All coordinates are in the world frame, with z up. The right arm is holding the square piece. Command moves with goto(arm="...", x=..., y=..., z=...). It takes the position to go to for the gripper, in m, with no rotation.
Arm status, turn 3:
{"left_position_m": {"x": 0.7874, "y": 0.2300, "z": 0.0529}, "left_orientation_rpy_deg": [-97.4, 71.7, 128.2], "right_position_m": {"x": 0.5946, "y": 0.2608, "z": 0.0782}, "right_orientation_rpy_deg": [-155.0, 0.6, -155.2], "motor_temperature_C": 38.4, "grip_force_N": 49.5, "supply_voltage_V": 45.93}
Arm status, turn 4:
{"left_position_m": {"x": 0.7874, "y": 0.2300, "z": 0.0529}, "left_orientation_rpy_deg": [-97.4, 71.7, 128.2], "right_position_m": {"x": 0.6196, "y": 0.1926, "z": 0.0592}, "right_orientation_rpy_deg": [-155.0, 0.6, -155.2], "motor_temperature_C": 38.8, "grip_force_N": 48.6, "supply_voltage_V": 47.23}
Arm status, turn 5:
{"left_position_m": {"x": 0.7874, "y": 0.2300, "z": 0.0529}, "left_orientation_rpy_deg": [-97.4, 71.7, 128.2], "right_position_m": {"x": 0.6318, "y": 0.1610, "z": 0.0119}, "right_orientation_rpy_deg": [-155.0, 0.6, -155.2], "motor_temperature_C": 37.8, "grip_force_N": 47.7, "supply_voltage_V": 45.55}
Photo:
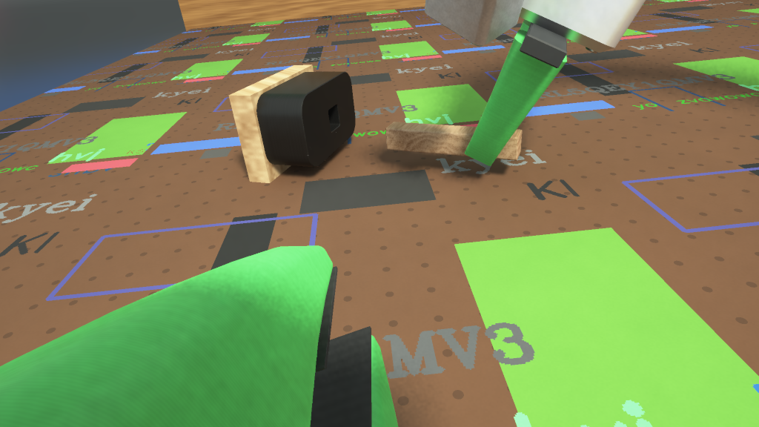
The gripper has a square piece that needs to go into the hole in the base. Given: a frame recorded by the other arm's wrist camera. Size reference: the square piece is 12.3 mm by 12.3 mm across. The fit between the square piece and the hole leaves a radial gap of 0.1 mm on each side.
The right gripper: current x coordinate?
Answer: 0.6318 m
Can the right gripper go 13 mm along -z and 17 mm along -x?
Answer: goto(arm="right", x=0.6148, y=0.1610, z=-0.0011)
